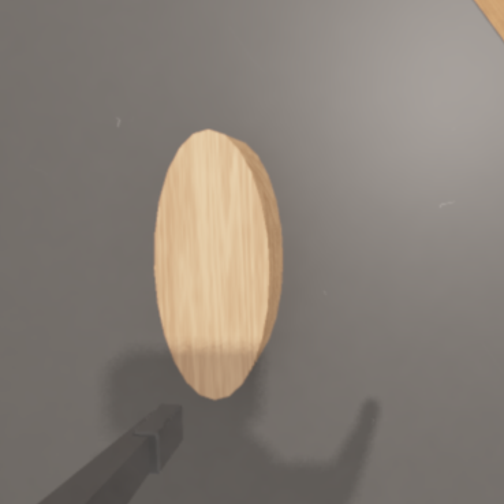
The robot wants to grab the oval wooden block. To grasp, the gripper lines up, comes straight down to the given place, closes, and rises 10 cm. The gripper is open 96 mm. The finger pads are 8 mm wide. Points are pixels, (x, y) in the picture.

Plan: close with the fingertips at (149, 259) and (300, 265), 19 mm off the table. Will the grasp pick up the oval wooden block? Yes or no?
Yes
